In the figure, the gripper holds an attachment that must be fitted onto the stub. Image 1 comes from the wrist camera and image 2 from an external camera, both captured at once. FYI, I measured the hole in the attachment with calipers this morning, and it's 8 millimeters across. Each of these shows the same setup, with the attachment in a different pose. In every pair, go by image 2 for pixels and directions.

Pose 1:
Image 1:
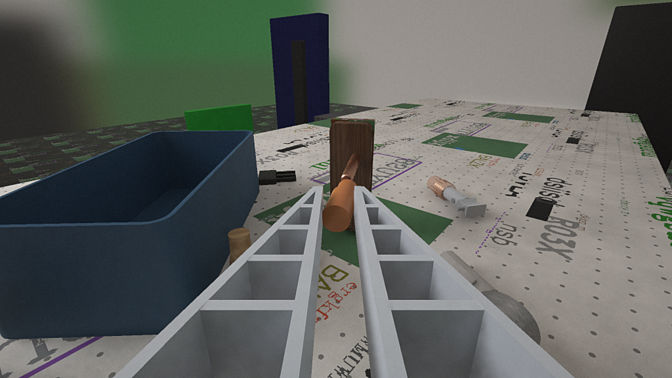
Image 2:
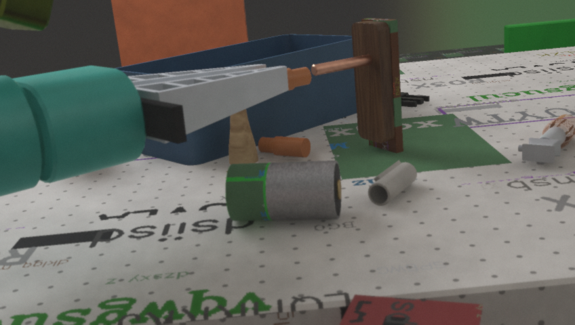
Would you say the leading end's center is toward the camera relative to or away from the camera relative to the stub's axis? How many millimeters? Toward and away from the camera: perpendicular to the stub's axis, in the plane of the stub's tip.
toward, 1.6 mm

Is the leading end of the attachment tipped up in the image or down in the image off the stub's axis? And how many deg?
0 degrees

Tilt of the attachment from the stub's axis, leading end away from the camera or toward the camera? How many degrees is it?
0 degrees
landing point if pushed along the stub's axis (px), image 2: (315, 74)

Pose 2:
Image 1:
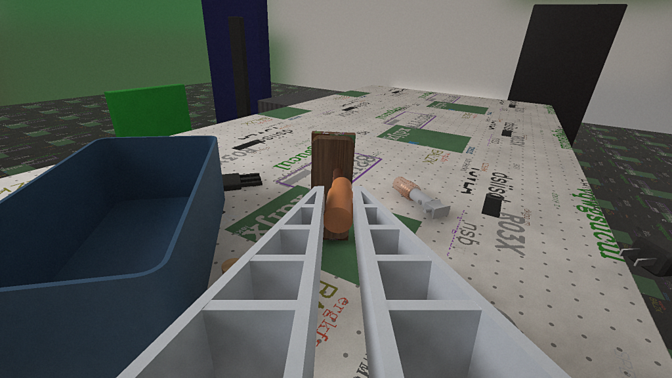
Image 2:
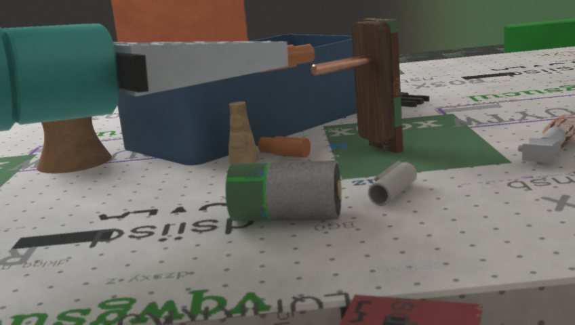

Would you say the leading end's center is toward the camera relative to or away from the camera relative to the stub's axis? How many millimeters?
toward, 3.5 mm

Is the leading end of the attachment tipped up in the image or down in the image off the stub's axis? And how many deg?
down, 1 degree

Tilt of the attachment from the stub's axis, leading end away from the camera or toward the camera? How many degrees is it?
toward, 4 degrees
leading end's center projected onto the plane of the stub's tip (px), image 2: (313, 52)

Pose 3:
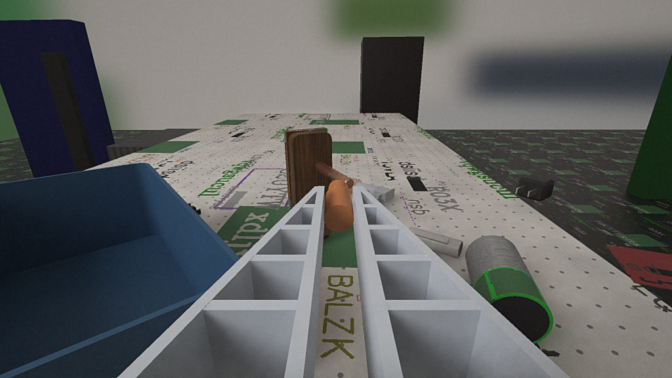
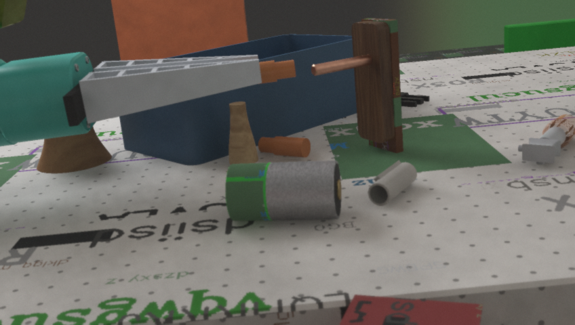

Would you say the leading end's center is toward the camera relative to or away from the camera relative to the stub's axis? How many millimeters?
away, 11.2 mm

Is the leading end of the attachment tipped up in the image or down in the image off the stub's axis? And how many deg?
down, 3 degrees

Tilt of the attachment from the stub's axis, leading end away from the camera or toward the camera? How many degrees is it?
toward, 26 degrees
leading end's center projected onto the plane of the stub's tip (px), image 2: (304, 66)

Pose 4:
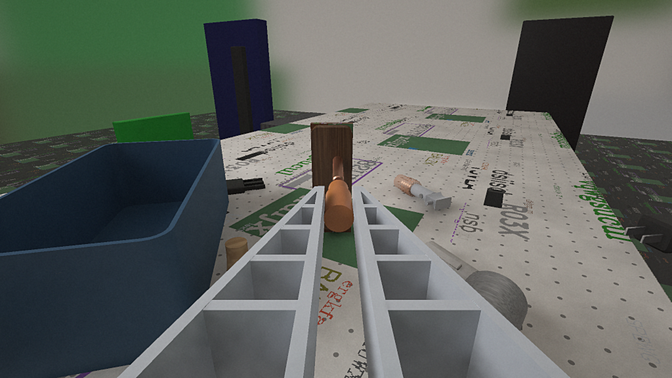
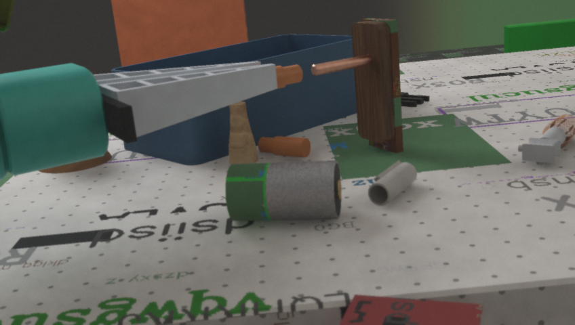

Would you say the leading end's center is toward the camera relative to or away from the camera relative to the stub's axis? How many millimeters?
0.0 mm

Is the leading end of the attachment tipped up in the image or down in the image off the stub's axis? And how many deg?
0 degrees

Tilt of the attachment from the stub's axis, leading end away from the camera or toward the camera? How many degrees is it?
0 degrees
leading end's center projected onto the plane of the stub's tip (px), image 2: (313, 70)

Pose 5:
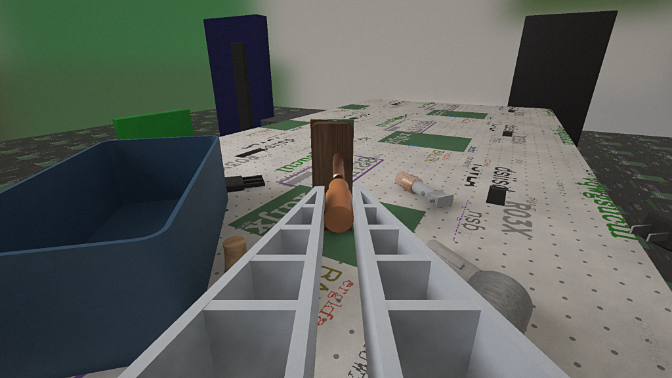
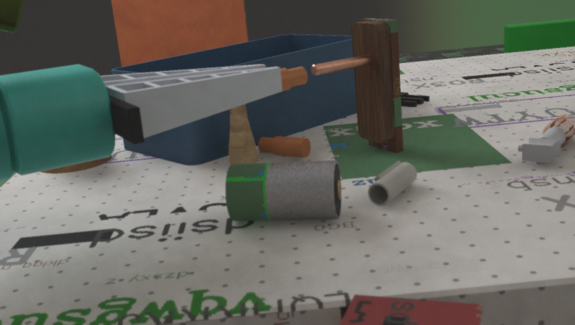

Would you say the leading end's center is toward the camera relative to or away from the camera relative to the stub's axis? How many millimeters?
away, 0.4 mm

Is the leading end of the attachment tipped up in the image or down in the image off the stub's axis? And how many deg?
up, 1 degree

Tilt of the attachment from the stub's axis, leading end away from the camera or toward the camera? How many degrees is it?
toward, 1 degree
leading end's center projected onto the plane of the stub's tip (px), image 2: (313, 73)
